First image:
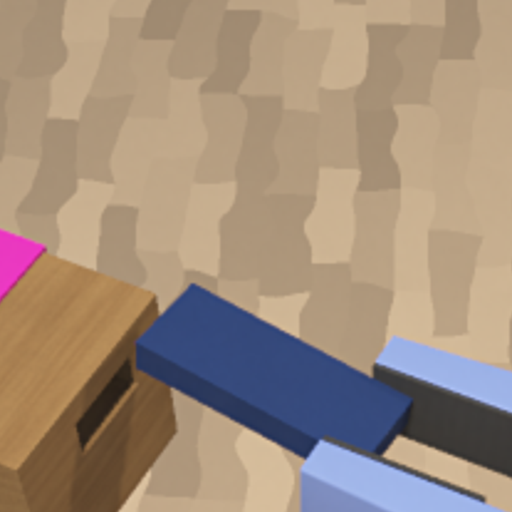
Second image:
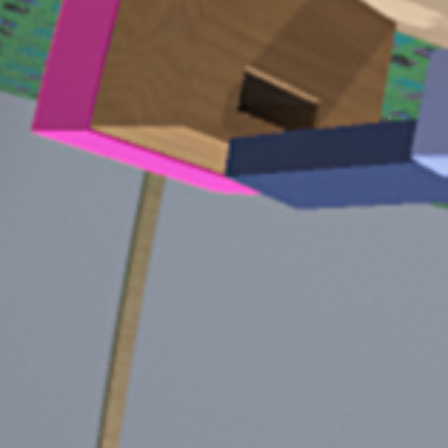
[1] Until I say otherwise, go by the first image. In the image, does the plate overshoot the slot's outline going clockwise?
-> Yes.
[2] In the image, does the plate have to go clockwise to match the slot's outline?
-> No.
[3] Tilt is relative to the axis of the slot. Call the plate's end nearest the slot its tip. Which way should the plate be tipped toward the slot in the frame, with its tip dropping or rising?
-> dropping
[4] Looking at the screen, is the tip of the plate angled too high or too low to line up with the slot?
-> Too high
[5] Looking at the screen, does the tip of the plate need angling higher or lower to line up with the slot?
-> Lower
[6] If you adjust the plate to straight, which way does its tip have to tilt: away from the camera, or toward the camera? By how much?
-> Away from the camera, 3 degrees
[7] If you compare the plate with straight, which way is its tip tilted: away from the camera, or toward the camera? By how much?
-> Toward the camera, 3 degrees
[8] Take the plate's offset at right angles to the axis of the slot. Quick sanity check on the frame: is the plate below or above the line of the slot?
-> Above
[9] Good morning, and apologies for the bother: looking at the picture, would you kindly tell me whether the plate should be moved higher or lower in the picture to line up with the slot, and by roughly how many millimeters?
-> Lower, by 16.3 mm
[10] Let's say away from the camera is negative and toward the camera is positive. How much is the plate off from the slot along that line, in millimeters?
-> +4.4 mm
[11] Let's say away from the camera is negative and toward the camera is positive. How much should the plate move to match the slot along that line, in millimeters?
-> -4.4 mm
